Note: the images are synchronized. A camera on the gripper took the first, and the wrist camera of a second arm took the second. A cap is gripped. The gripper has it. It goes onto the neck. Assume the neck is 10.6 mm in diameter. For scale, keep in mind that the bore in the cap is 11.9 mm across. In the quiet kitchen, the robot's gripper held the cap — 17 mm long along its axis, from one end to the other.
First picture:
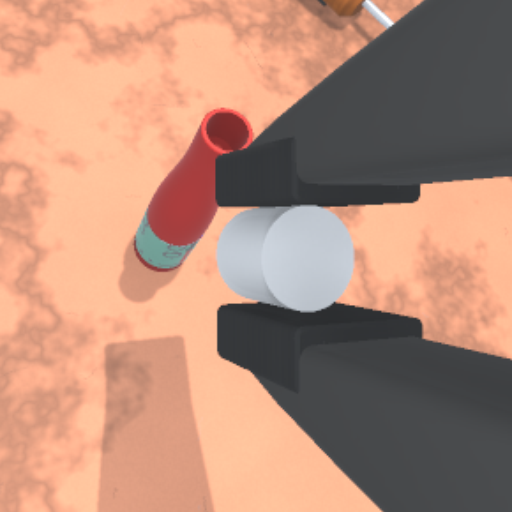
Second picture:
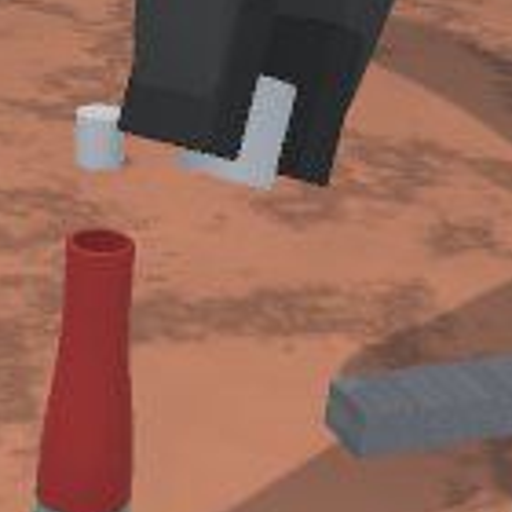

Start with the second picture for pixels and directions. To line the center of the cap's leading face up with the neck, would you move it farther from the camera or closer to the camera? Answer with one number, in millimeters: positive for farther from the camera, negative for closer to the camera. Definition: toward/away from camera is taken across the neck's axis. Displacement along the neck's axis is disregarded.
-19

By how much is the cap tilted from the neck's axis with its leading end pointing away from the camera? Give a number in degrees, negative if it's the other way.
-19

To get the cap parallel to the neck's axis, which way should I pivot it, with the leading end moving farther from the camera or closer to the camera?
Farther

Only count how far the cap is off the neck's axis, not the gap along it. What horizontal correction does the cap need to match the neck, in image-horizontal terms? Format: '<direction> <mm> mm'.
left 18 mm

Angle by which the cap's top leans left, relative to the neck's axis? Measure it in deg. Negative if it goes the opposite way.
-10

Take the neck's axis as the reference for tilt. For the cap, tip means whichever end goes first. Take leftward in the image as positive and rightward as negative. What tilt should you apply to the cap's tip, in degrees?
-10°
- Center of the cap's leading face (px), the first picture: [257, 253]
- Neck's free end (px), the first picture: [227, 131]
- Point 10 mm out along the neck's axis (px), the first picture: [242, 104]
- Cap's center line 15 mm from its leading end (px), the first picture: [301, 257]
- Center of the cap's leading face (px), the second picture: [223, 178]
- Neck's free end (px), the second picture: [100, 241]
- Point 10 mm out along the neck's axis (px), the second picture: [104, 179]
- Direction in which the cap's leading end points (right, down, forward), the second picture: [-0.24, 0.96, 0.15]
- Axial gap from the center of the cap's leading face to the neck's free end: 5 mm
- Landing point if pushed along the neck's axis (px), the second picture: [220, 205]
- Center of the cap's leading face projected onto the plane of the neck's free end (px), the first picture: [249, 262]

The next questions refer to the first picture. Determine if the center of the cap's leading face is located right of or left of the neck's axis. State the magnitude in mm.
Right, 4 mm

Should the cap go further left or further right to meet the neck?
left
